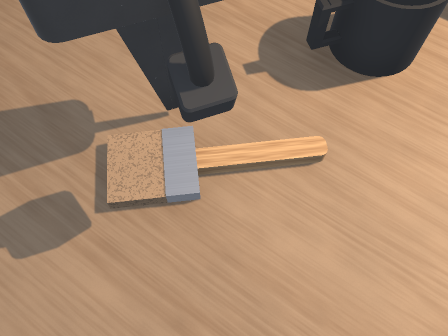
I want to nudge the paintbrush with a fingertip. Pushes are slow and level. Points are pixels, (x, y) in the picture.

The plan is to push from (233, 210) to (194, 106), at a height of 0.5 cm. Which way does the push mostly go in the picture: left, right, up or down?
up

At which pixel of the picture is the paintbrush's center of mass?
(190, 162)

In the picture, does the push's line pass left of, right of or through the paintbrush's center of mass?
Right of it

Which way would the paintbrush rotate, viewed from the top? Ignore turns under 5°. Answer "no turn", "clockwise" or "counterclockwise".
counterclockwise
